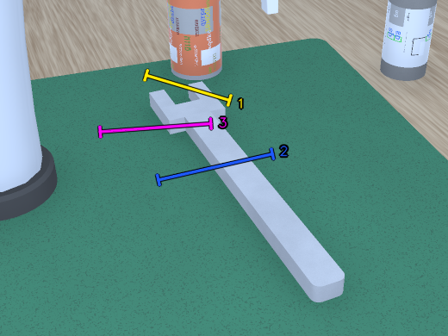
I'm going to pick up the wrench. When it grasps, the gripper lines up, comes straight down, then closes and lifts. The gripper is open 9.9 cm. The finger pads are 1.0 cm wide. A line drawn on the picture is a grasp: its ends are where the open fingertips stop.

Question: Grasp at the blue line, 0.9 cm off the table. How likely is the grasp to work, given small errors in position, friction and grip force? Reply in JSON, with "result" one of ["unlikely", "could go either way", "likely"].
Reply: {"result": "likely"}
